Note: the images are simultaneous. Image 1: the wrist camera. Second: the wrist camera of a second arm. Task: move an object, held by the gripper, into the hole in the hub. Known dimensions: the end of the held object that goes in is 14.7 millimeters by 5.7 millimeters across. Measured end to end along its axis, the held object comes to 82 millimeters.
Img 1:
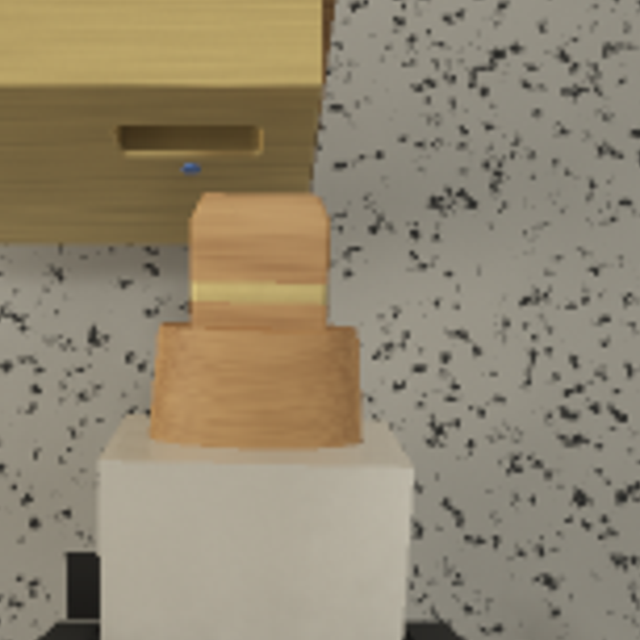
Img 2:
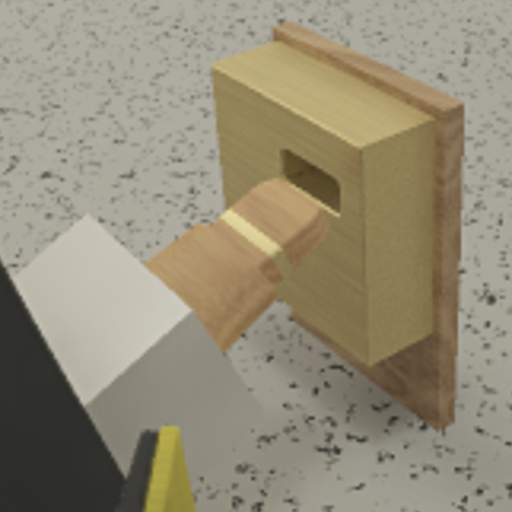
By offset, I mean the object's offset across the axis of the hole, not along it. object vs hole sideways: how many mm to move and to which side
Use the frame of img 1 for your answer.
7.9 mm, left

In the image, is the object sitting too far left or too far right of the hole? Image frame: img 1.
Right

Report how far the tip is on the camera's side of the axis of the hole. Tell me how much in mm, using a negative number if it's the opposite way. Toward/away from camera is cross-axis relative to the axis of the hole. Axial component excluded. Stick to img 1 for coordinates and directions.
+2.6

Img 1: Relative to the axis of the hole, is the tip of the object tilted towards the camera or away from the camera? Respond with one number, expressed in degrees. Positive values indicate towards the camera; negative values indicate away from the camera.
+22.3
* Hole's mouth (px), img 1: (188, 141)
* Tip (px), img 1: (261, 194)
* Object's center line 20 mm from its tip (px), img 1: (257, 383)
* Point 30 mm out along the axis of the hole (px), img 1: (187, 414)
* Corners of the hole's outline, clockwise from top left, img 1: (113, 127), (259, 127), (259, 154), (120, 154)
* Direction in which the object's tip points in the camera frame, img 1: [0.02, -0.95, -0.30]
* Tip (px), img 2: (303, 201)
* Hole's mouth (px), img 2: (309, 181)
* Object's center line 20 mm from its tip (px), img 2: (206, 286)
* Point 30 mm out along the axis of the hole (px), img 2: (151, 248)
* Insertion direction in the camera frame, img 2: [0.76, -0.41, 0.50]
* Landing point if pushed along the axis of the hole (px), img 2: (339, 186)
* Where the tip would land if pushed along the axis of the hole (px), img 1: (261, 131)
